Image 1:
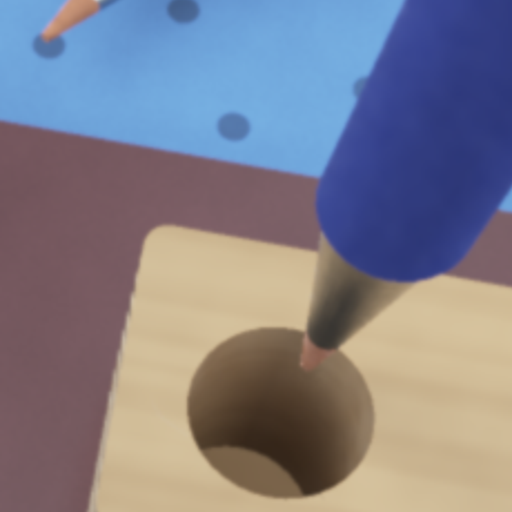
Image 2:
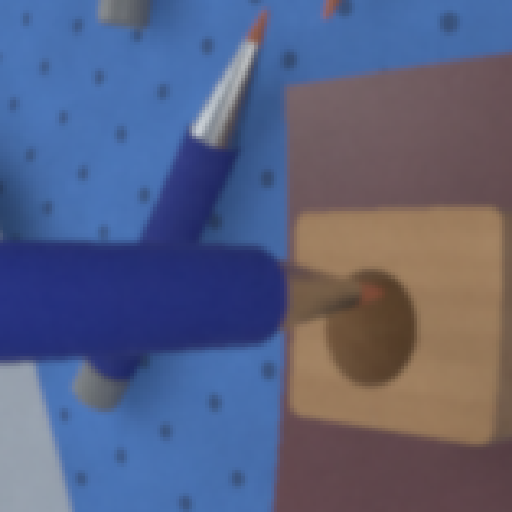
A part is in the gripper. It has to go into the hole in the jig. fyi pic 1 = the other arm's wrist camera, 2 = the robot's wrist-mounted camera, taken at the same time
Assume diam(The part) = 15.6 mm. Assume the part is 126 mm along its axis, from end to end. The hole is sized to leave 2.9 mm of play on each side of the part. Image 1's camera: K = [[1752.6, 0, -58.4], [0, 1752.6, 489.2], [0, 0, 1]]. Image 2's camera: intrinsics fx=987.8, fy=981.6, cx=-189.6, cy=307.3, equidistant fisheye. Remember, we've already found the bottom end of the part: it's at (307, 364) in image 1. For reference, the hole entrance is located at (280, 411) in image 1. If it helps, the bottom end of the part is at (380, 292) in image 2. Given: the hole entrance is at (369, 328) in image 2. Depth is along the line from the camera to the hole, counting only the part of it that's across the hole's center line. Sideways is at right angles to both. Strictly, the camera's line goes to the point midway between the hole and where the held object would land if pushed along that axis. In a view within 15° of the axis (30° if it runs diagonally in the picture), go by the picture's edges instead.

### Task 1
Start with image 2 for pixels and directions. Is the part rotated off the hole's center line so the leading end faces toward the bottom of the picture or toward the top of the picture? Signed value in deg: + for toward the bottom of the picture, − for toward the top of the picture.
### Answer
-1
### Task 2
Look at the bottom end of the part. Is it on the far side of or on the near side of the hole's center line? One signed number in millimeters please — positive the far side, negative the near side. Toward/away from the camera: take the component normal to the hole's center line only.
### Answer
-2.5
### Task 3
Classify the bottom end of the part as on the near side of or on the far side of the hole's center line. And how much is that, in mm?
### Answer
near side, 2.5 mm
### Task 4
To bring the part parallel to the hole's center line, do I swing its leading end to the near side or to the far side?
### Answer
near side
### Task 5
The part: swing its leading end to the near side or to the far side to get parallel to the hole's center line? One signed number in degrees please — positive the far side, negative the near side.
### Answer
-2
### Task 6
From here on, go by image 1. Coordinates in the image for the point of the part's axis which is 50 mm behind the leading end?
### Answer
(437, 138)
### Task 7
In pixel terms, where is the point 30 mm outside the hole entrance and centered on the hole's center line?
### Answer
(337, 289)
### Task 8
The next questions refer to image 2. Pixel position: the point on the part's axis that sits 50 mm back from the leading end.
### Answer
(193, 297)
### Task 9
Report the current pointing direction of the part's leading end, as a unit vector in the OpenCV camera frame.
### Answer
[0.91, -0.02, 0.40]
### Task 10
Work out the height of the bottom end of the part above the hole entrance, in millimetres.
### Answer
0.2 mm
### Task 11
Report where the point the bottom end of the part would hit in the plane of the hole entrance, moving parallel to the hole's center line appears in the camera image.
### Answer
(380, 292)
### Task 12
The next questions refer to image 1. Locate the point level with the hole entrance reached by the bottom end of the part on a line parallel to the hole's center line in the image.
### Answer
(307, 365)
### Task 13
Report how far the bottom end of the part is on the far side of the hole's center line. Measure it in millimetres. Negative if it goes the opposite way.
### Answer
+6.7
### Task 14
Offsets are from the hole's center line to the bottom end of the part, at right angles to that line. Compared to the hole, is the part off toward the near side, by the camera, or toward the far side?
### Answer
Toward the far side, 6.7 mm.
